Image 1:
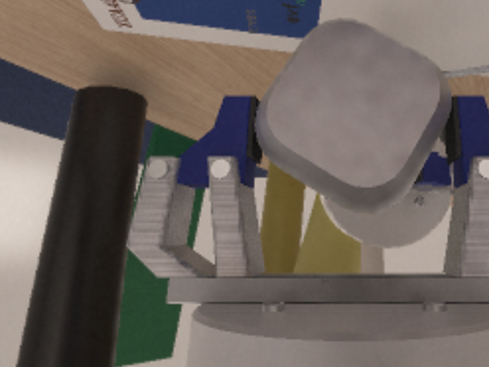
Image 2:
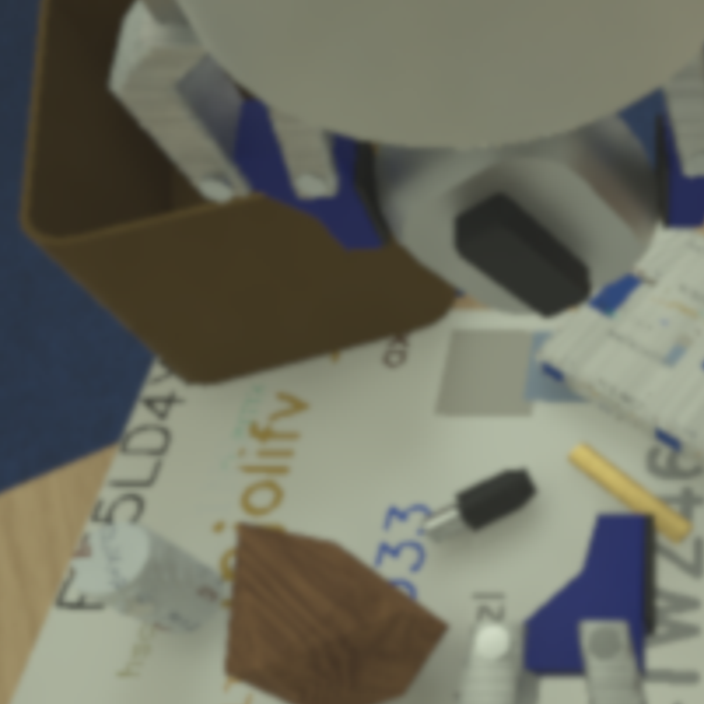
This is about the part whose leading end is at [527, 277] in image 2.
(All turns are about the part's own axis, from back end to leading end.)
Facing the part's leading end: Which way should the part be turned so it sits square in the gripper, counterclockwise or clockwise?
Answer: Clockwise
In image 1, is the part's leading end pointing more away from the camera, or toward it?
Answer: Away
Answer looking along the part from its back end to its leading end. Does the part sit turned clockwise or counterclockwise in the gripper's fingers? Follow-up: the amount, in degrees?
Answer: 31° clockwise
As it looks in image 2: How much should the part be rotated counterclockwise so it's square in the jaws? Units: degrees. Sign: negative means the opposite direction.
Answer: -31
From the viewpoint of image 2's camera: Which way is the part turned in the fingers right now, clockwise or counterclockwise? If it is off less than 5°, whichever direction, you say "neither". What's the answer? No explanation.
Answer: Counterclockwise
